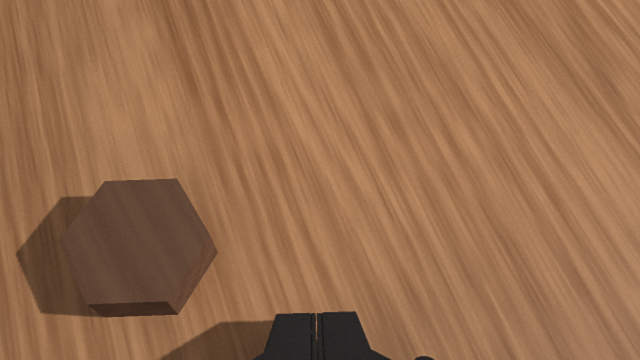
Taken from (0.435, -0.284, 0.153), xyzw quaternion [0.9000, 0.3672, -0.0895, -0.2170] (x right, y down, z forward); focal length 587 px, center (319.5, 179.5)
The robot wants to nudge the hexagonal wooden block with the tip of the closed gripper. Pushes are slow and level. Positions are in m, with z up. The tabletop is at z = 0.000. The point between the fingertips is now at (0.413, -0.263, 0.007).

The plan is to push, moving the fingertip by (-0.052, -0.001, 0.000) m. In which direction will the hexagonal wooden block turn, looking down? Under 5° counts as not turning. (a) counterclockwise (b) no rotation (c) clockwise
a

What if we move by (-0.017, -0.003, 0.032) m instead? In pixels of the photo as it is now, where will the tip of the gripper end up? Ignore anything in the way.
(245, 259)

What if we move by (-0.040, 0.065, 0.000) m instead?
(371, 91)
